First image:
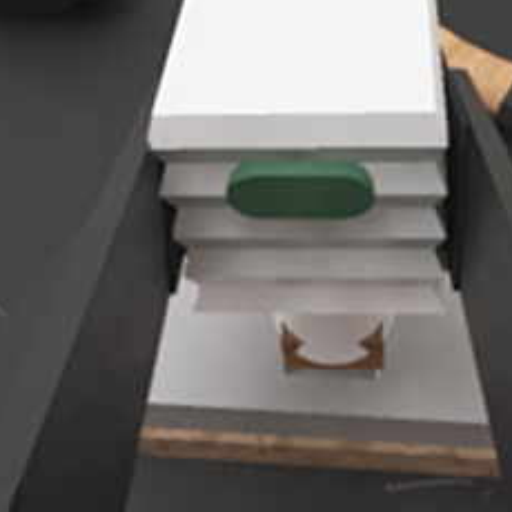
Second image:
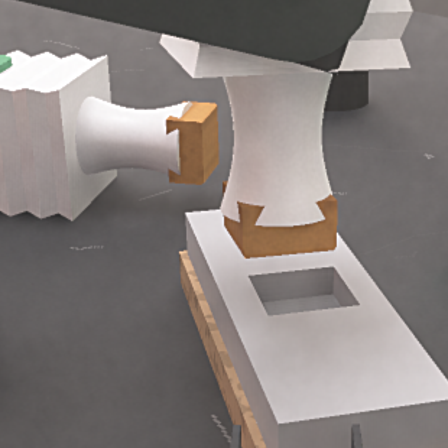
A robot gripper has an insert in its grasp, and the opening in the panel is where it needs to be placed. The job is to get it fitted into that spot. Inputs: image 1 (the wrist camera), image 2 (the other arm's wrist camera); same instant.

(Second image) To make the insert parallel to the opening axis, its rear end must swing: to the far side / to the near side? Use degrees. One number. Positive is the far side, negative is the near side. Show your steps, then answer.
If it were straight, the insert would be seen about 67° from end-on
It's seen about 71° from end-on
Its rear end leans 71 - 67 = 4° to the far side, so its tip points to the near side
Answer: -4
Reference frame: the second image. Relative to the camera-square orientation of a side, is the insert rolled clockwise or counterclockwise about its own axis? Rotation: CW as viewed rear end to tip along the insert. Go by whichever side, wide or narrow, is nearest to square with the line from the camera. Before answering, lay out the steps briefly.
Across its tip, its midline runs from (235, 243) to (321, 236)
Square to the camera, that would run from (234, 240) to (322, 239)
So it's rolled about 14° counterclockwise
Answer: Counterclockwise
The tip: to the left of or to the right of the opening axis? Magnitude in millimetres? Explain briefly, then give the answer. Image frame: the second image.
Tip at (278, 240), opening at (302, 290)
Gap along the axis ≈ 10.5 mm
Pushed straight in, it lands at (279, 295)
Its miss has a component of 23.5 px left
Scale that way ≈ 5.67 px/mm
Offset = 23.5 / 5.67 = 4.1 mm
Answer: Left, 4.1 mm
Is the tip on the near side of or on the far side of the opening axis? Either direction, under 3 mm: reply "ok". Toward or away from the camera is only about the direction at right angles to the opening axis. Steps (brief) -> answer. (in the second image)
The second image: tip at (278, 240), opening at (302, 290)
The first image: tip at (336, 325), opening at (331, 331)
Let g be the gap along the axis, d the offset away from the second image's camera, and s the offset to the right in the second image
s ≈ -4.1 mm
In the second image it looks 8.5 mm out along the axis: 0.9 g + 0.44 d + 0.01 s = 8.5
In the first image it looks 0.8 mm across the axis (right is positive): -0.96 d + 0.28 s = 0.8
Solving: g = 10.5 mm, d = -2.0 mm
Answer: ok
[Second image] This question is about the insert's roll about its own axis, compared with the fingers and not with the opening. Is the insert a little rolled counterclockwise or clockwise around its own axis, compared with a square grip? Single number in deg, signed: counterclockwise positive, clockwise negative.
-4
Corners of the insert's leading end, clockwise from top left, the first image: (295, 284), (381, 284), (381, 369), (288, 368)
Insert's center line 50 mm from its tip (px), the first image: (313, 120)
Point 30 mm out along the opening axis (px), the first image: (333, 232)
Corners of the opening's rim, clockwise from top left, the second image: (247, 275), (333, 266), (360, 305), (268, 315)
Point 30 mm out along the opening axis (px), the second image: (303, 125)
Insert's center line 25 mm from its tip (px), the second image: (277, 93)
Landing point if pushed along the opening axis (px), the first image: (335, 356)
